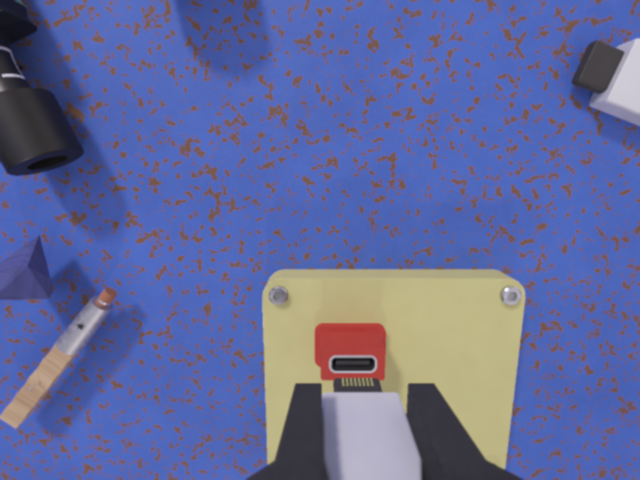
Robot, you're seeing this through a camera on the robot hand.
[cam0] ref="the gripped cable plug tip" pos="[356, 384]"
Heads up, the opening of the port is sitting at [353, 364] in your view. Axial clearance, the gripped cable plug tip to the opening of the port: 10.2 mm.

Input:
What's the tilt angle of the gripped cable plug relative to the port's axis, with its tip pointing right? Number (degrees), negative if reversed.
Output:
0
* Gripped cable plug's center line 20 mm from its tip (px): [365, 437]
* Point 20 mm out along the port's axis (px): [360, 407]

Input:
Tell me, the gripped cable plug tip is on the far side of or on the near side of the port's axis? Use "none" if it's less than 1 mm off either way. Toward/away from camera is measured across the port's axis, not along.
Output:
none
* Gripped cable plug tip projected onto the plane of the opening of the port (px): [353, 364]

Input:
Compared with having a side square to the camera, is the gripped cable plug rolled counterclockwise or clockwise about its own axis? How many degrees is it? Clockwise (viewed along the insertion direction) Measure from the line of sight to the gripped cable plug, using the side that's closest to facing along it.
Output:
10° clockwise
